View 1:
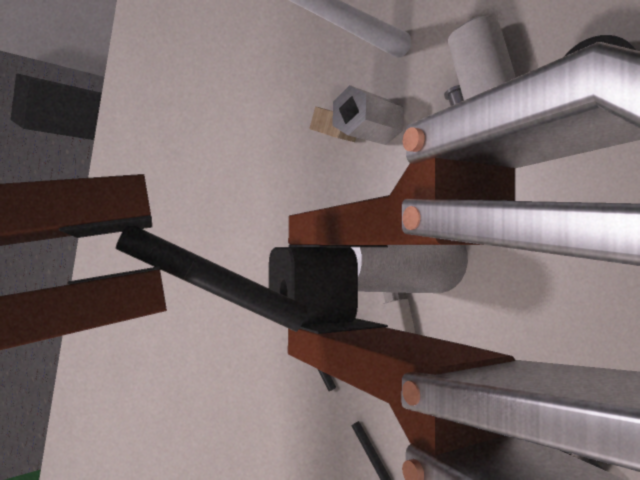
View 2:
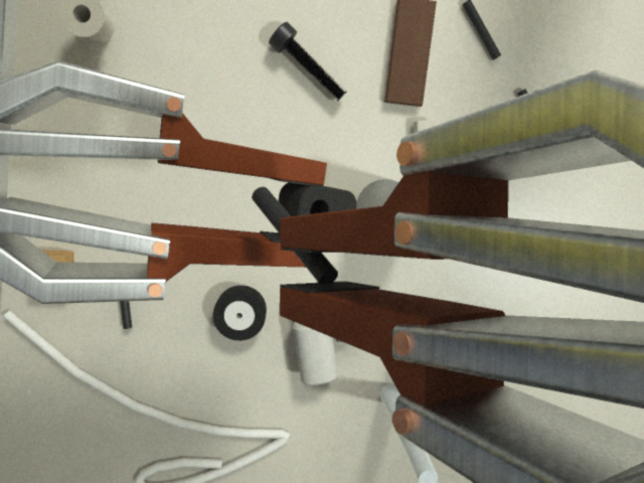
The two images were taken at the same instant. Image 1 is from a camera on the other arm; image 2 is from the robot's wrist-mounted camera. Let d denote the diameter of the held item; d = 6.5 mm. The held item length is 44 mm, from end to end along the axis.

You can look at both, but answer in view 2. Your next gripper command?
Tilt the held item's rear end 23° up in the image and 16° closer to the camera, pivoting on its tip. Move the held item 26.0 mm farther from the camera. Then slide it straight in.
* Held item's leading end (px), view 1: (301,319)
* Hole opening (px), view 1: (283,293)
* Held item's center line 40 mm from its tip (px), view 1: (141,245)
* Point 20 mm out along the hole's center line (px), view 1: (212,295)
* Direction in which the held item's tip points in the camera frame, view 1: [0.89, 0.44, 0.14]
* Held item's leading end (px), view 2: (260,194)
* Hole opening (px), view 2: (319,210)
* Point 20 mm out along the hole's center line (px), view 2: (347,218)
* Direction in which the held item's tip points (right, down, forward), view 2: [-0.52, -0.60, 0.61]
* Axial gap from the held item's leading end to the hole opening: 3.2 mm
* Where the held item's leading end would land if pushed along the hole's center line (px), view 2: (256,193)
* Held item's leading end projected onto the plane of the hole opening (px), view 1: (314,318)
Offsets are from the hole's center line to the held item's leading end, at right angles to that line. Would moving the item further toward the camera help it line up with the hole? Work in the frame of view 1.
No
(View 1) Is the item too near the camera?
Yes
